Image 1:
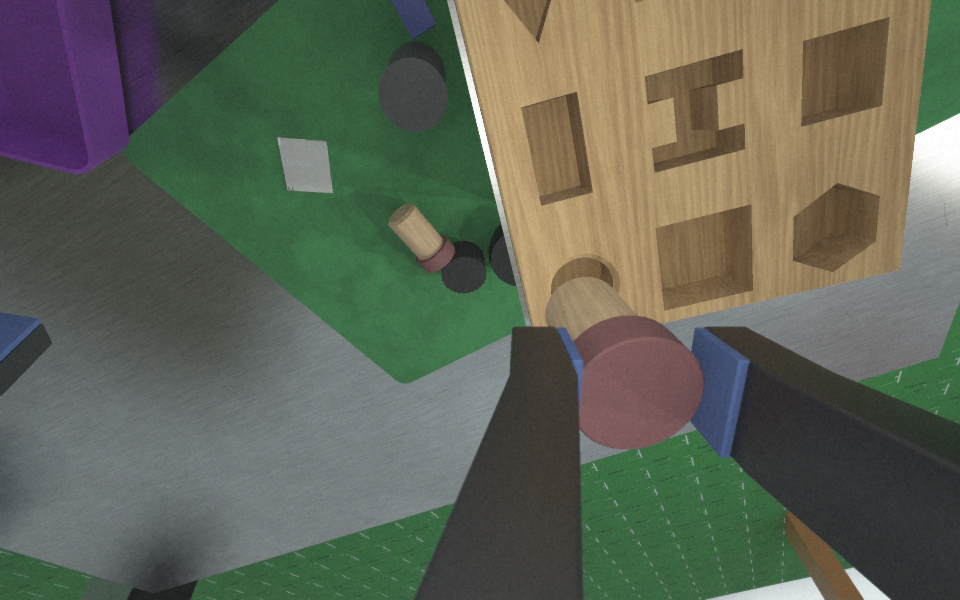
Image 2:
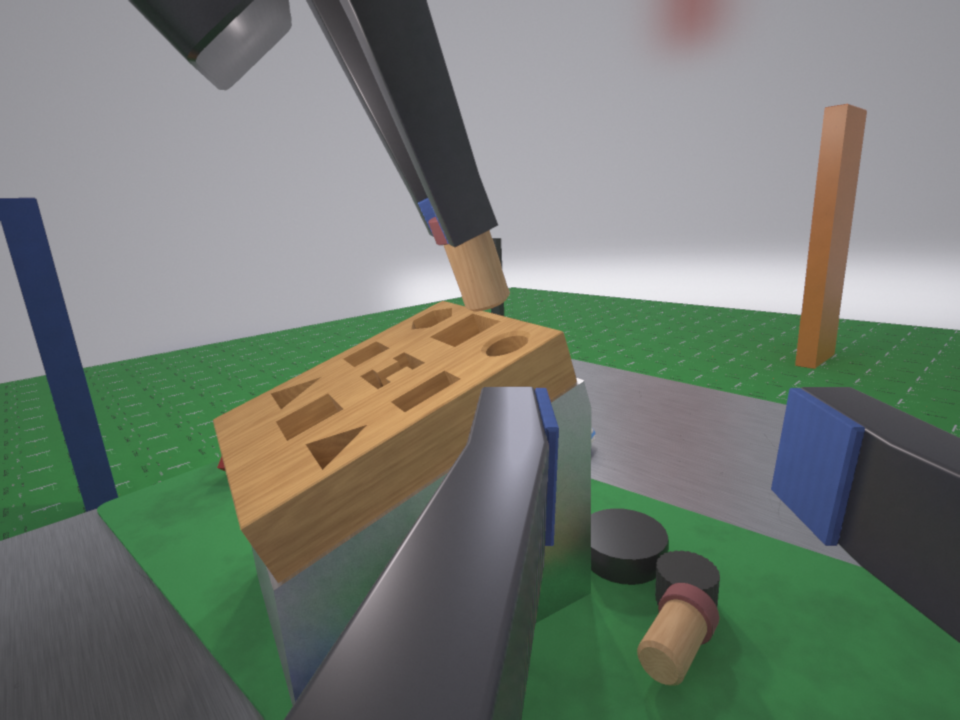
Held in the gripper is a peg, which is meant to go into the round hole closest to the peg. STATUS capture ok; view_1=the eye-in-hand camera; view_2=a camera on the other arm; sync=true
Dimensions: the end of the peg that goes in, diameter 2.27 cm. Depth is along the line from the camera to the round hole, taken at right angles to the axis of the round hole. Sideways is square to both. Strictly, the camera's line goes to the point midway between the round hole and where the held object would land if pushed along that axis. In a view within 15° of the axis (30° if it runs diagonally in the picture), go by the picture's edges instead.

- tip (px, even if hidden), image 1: (580, 309)
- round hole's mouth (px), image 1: (583, 289)
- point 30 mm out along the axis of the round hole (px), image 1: (605, 323)
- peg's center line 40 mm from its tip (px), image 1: (627, 381)
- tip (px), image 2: (488, 303)
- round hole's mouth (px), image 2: (505, 343)
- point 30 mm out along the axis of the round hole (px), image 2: (488, 290)
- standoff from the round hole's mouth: 26.2 mm
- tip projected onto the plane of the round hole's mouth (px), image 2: (504, 349)
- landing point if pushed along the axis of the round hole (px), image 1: (564, 281)
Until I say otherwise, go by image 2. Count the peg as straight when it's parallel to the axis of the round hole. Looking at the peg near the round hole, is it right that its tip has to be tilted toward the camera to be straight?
No
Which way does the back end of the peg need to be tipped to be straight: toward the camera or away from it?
The back end needs to be tipped toward the camera.
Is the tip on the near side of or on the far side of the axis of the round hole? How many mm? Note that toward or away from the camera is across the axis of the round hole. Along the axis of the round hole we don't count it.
near side, 7.5 mm
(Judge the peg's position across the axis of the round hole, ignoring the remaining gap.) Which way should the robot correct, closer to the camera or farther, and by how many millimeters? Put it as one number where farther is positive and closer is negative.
+7.5 mm
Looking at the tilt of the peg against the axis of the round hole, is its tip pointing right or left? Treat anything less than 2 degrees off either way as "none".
none
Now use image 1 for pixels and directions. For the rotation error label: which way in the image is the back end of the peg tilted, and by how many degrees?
Right, 2°
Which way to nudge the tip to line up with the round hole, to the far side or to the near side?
far side
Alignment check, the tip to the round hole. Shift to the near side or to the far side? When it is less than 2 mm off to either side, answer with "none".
far side
